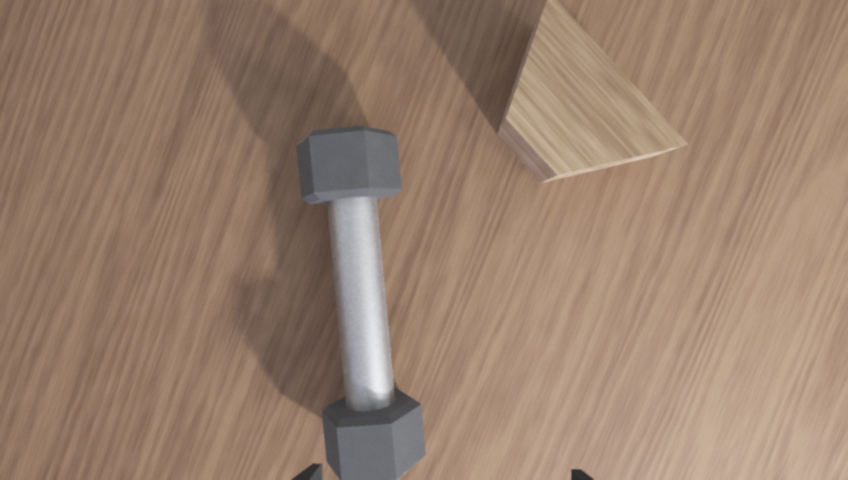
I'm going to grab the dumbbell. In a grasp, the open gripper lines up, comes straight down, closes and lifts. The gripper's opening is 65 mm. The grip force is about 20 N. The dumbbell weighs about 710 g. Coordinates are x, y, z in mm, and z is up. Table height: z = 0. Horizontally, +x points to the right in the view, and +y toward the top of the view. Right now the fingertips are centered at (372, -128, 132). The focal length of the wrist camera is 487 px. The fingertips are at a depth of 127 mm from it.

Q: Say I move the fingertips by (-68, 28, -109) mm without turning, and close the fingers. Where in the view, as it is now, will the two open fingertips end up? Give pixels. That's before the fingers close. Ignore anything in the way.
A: (242, 302) and (373, 302)

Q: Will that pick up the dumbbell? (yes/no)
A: no

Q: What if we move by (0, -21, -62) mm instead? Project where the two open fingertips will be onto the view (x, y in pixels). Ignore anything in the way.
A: (362, 444) and (529, 448)

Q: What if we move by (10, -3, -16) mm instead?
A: (368, 457) and (591, 461)

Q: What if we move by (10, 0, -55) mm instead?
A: (386, 398) and (561, 401)
